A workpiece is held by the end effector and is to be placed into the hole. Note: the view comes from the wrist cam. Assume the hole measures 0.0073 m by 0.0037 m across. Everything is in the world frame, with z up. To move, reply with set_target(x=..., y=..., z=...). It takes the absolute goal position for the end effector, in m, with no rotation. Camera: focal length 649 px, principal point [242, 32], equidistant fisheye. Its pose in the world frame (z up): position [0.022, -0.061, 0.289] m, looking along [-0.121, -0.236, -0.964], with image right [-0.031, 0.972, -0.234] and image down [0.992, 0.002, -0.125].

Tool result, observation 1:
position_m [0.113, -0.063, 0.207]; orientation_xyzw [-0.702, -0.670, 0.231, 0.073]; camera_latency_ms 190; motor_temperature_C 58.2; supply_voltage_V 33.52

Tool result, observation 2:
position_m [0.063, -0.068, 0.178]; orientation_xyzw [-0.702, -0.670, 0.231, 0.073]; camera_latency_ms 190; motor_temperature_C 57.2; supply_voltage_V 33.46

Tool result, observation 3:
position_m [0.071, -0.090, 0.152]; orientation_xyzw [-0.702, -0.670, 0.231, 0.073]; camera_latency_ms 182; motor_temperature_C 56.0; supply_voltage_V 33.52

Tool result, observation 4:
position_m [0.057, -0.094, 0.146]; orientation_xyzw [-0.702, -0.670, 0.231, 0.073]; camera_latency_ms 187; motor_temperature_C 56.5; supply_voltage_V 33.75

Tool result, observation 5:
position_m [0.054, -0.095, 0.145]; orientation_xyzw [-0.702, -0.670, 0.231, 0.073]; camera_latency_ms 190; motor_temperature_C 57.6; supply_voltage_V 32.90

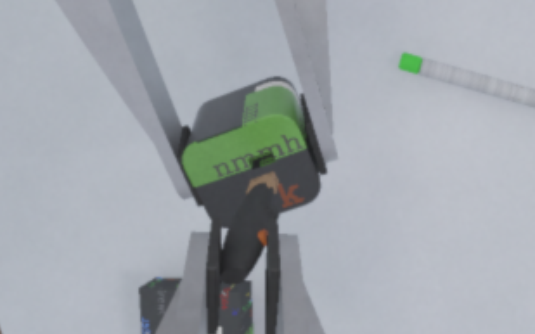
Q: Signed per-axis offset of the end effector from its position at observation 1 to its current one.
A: [-0.059, -0.032, -0.062]

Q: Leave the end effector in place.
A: set_target(x=0.054, y=-0.095, z=0.145)

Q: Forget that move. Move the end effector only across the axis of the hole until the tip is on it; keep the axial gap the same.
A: set_target(x=0.053, y=-0.096, z=0.146)
